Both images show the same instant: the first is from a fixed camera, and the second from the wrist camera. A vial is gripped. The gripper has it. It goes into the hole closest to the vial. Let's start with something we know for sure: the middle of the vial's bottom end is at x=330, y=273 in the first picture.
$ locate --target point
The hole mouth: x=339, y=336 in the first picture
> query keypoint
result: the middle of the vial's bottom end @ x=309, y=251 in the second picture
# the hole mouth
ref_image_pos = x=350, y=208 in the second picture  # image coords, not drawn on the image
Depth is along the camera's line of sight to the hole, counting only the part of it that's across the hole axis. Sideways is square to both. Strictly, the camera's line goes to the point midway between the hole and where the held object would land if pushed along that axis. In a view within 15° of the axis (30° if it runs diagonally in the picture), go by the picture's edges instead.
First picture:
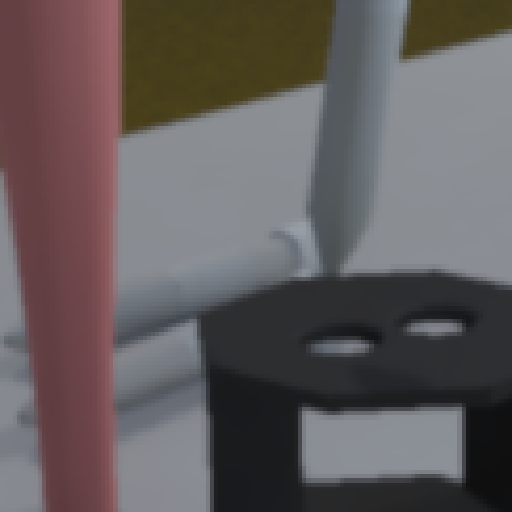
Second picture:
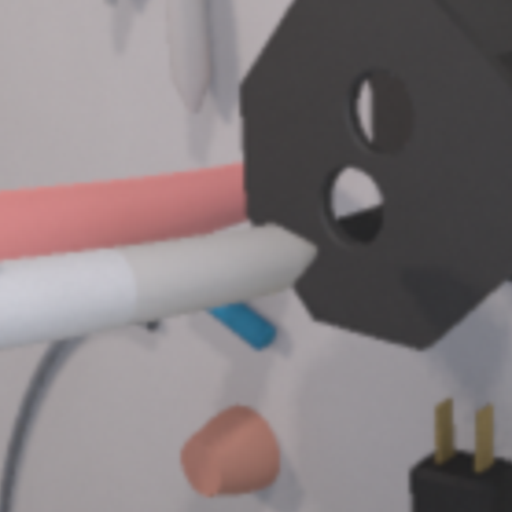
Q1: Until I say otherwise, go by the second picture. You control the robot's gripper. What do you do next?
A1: Swing the vial's tail end 4° toward the bottom of the picture and 9° away from the viewer, pivoting on its tip. Move the vial 5.7 mm toward the top of the picture. Then slide it straight in.
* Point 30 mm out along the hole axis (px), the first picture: x=336, y=188
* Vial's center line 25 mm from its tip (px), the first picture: x=349, y=146
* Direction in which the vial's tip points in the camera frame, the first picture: [-0.14, 0.93, 0.35]
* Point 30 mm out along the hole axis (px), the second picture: x=243, y=241
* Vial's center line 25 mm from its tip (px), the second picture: x=223, y=268
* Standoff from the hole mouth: 14.8 mm
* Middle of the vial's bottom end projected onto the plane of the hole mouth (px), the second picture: x=359, y=234
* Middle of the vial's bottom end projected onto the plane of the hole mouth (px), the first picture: x=332, y=346
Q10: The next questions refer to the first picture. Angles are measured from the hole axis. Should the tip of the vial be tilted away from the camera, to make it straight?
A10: Yes
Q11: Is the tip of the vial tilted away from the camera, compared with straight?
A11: No
